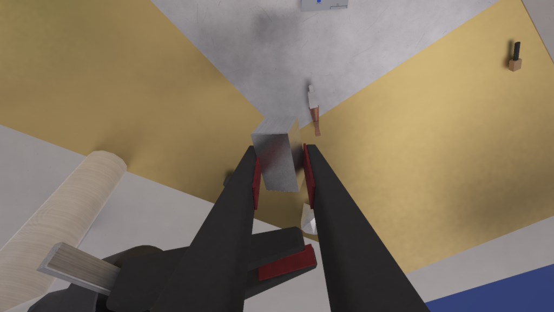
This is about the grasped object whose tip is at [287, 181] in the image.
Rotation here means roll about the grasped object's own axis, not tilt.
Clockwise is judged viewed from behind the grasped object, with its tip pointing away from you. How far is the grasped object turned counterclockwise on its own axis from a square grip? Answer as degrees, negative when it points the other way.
-18
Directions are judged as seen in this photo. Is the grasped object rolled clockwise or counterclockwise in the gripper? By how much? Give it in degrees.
18° clockwise
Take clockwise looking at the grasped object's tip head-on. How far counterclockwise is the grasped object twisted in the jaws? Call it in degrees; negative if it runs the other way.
18
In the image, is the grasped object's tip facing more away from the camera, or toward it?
away
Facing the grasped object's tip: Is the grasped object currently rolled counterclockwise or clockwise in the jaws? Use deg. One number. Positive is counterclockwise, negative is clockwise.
18
